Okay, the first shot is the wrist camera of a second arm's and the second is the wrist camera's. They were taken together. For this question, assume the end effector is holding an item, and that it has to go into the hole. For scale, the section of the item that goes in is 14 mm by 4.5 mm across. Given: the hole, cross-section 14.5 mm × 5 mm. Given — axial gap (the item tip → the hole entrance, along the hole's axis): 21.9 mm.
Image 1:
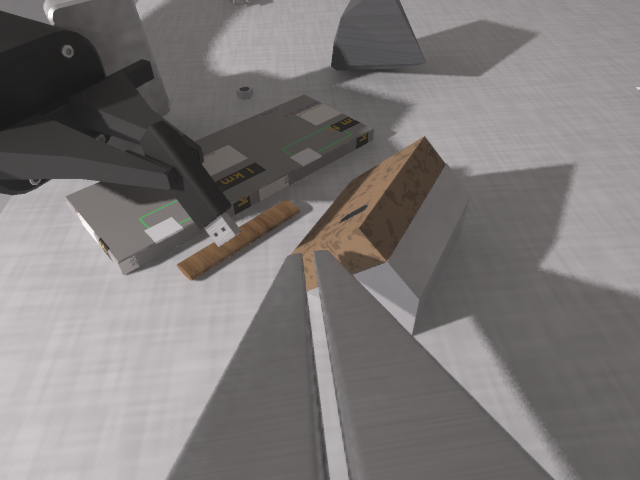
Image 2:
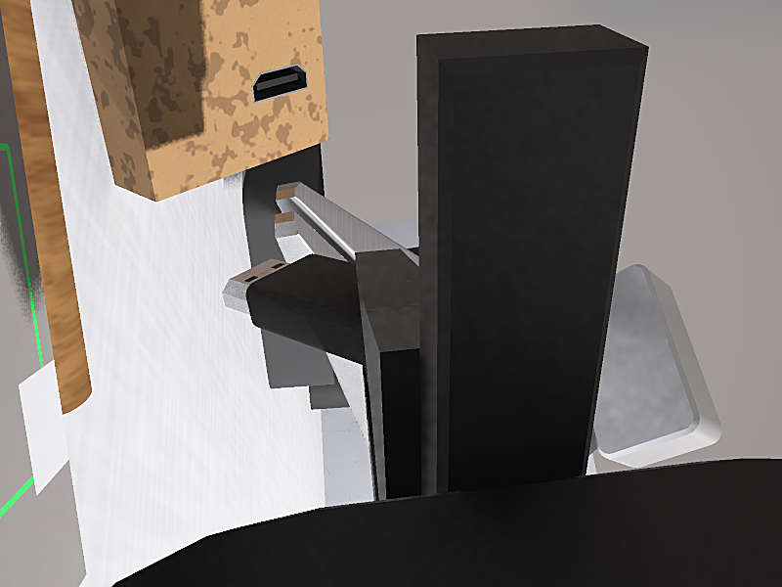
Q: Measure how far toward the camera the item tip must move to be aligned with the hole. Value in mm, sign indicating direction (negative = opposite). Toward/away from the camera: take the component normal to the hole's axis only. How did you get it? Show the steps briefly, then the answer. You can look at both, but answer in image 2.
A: Image 2: tip at (252,279), hole at (280,82)
Image 1: tip at (231,238), hole at (354,213)
Let g be the gap along the axis, d the offset away from image 2's camera, and s the offset downward in image 2
s ≈ 37.9 mm
In image 2 it looks 0.6 mm out along the axis: 0.67 g + 0.73 d - 0.14 s = 0.6
In image 1 it looks 21.7 mm out along the axis: 0.97 g - 0.22 d - 0.06 s = 21.7
Solving: g = 22.0 mm, d = -12.1 mm
Answer: -12.1

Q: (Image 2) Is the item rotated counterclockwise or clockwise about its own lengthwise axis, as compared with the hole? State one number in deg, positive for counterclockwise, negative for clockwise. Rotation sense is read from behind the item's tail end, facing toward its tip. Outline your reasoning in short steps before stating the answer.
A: Across its tip, its midline runs from (250,268) to (255,290)
Matched to the hole, that would run from (250,268) to (255,290)
So it's rolled about 0°
Answer: 0

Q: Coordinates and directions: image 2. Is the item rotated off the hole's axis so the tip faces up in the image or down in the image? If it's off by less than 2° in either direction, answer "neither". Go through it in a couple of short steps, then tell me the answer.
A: Tip at (252,279)
20 mm back along its center line: (327,301)
If it were straight, that would be at (330,315)
The difference has a component of 13.5 px up in the image
At about 5.99 px/mm, that's 13.5 / 5.99 = 2.3 mm
Its tail end leans asin(2.3 / 20) = 7° that way, so its tip points down in the image
Answer: Down

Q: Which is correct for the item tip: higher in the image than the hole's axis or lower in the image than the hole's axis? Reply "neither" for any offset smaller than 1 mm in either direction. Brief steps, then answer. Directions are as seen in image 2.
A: Tip at (252,279), hole at (280,82)
Gap along the axis ≈ 21.9 mm
Pushed straight in, it lands at (182,246)
Its miss has a component of 187.0 px down in the image
Scale that way ≈ 4.93 px/mm
Offset = 187.0 / 4.93 = 37.9 mm
Answer: Lower

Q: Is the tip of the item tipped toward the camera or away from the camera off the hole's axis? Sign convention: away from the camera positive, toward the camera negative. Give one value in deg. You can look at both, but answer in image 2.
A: +4

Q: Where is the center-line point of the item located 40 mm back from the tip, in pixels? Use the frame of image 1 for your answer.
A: (162,146)

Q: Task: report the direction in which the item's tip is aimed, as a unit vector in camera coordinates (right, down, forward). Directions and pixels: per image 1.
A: [0.58, 0.81, 0.14]

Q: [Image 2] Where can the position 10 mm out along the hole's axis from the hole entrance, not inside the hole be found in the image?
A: (313,89)

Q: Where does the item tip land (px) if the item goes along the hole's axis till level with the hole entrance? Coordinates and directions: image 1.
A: (271,281)

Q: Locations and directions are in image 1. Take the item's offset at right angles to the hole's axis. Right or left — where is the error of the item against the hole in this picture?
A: Left

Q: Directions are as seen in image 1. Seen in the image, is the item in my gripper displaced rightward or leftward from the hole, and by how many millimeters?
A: Leftward, 39.2 mm

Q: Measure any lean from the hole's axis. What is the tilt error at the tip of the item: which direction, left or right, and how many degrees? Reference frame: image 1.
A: Left, 6°

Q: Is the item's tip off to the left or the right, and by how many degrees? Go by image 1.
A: The left, 6°
